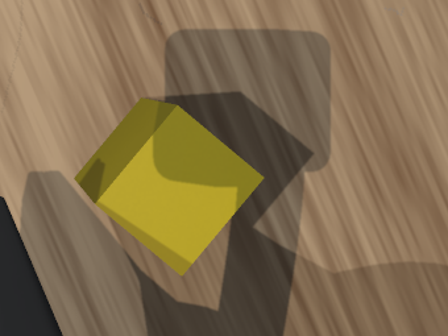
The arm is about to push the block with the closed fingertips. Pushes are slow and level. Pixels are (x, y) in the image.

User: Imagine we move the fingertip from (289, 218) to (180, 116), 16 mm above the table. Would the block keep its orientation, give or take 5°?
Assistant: No
